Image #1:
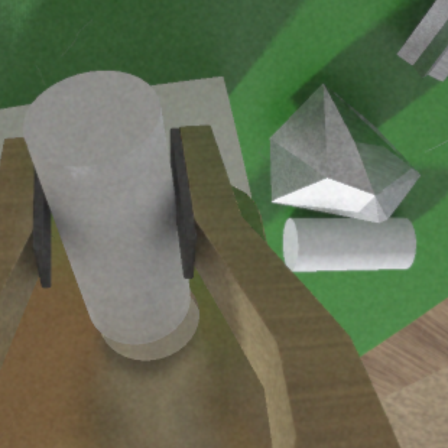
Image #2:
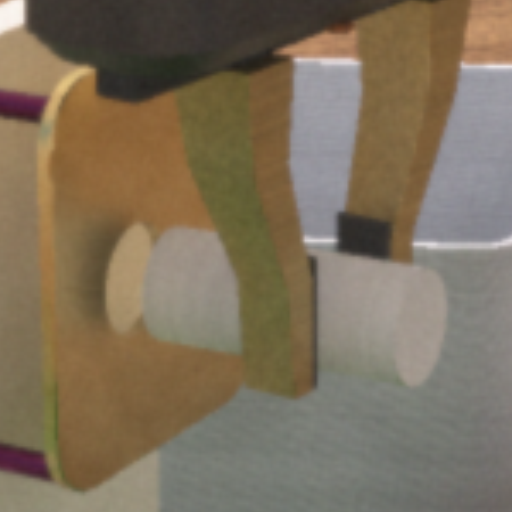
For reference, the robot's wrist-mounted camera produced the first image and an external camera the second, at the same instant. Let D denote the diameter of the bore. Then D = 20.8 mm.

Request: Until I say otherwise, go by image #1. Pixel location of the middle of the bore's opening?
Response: (148, 315)
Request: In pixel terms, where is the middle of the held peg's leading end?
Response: (138, 299)
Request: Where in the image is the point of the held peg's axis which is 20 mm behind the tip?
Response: (122, 237)
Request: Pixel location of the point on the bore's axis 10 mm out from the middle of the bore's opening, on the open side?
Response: (143, 288)
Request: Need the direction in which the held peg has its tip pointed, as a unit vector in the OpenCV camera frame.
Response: [0.17, 0.55, 0.81]
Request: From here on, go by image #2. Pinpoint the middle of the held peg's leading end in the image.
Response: (170, 283)
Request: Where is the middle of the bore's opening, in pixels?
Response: (136, 279)
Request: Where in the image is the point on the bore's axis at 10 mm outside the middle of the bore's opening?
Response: (184, 288)
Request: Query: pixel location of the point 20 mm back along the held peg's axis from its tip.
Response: (269, 300)
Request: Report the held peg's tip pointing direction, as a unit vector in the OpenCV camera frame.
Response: [-0.86, -0.11, 0.49]
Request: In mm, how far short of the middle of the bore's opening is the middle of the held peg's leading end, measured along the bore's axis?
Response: 6.4 mm
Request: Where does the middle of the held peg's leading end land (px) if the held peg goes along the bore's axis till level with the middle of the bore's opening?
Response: (139, 277)
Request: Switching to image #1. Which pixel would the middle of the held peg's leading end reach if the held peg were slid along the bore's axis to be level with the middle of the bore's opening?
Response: (142, 316)
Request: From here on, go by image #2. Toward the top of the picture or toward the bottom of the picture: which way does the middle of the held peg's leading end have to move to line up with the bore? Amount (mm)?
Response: 0.4 mm down
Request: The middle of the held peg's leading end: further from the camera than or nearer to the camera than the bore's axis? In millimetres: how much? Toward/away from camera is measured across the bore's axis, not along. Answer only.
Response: 1.2 mm further
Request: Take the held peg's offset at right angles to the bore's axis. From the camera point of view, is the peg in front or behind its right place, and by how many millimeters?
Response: Behind, 1.2 mm
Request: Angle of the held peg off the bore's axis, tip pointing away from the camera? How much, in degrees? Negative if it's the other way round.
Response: -1
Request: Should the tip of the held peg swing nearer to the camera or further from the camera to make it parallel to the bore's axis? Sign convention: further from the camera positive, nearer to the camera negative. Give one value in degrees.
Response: 1
